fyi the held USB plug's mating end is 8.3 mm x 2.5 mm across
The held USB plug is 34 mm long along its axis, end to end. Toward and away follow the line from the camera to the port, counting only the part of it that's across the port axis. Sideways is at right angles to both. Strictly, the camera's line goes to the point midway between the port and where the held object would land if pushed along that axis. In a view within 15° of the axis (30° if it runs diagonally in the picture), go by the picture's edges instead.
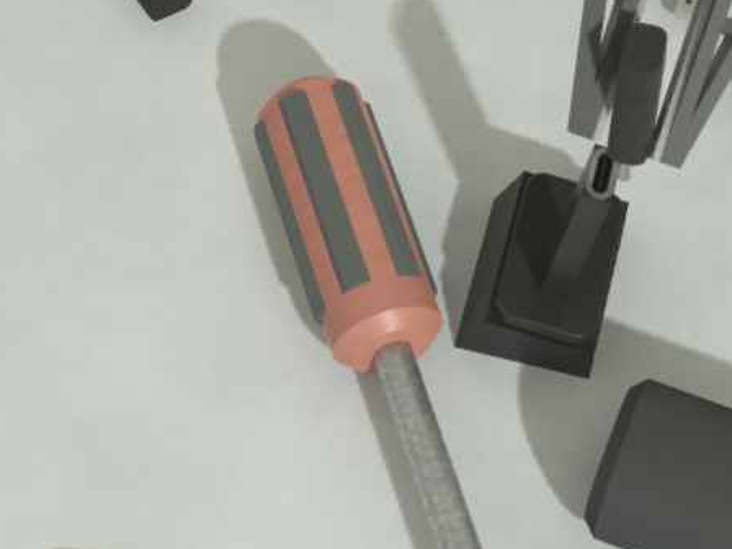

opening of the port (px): (602, 173)
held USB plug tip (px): (626, 163)
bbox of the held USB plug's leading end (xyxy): [616, 145, 636, 182]
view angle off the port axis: 32 degrees
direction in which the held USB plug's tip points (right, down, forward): [0.01, 0.61, 0.79]
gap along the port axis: 5.4 mm
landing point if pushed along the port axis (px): (620, 178)
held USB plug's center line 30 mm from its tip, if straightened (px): (667, 76)
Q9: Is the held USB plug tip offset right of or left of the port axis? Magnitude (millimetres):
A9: right, 3.2 mm
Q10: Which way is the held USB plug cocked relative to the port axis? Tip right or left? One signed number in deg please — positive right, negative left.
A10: 9
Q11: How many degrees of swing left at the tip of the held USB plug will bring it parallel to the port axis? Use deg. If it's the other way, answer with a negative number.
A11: 9
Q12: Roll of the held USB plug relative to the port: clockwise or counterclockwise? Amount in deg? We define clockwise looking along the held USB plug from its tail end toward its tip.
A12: 0 degrees
